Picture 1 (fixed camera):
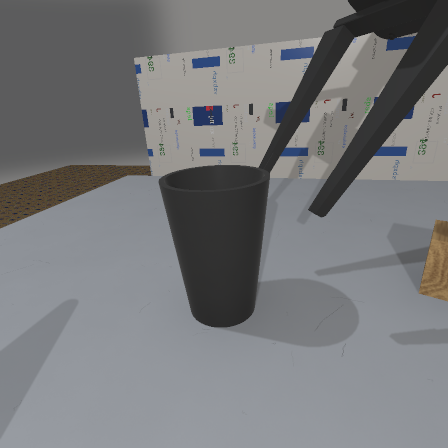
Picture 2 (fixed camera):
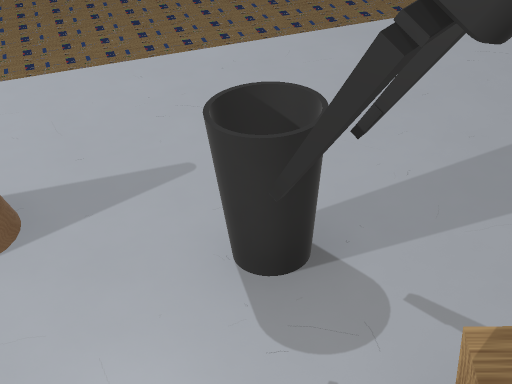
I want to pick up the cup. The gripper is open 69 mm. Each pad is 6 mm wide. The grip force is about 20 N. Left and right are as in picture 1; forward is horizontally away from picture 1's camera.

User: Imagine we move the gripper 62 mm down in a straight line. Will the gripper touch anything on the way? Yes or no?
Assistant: No
